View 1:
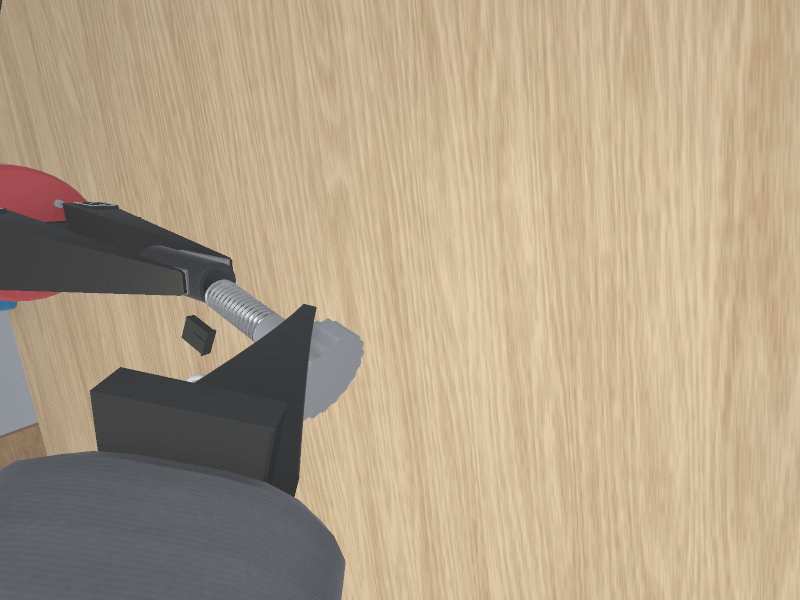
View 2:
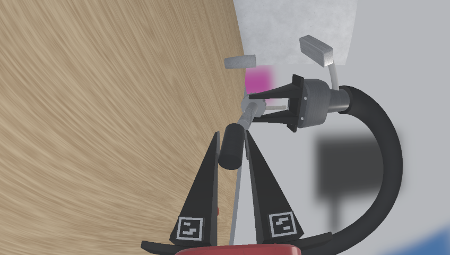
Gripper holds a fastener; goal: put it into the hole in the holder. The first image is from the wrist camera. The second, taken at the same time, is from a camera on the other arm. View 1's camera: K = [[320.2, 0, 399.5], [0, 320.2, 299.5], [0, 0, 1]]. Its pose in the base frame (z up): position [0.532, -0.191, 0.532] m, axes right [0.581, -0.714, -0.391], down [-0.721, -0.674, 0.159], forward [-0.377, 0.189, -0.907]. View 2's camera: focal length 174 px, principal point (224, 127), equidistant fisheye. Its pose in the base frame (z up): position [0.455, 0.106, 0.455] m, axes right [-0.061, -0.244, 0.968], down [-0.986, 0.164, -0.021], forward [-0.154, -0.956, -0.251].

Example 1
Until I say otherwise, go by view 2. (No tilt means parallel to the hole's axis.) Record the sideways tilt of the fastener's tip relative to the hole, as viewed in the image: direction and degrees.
Left, 11°
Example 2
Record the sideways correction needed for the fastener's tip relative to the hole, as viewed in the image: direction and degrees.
Right, 11°
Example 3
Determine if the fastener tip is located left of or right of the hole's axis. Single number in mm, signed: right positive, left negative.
8
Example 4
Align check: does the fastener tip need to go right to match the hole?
No
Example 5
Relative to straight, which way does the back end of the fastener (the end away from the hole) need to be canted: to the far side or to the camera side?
Camera side
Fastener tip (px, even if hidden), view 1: (220, 293)
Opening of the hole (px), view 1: (218, 284)
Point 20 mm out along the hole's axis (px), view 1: (247, 293)
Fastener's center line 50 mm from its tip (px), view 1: (288, 344)
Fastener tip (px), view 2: (242, 125)
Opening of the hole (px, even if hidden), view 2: (235, 131)
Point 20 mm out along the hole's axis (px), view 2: (236, 120)
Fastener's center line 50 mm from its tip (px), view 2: (251, 110)
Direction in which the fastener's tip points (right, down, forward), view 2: [-0.33, 0.45, -0.83]
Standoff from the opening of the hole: 11 mm
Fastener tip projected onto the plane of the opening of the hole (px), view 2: (242, 131)
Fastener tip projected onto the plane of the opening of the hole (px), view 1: (204, 288)
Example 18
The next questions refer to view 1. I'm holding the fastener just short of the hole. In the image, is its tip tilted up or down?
Up
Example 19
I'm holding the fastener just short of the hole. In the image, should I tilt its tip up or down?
Down
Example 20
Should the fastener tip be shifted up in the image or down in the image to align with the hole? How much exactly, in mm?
Up, 4 mm
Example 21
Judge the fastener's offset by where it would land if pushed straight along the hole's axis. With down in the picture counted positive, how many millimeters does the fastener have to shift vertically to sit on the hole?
-4 mm
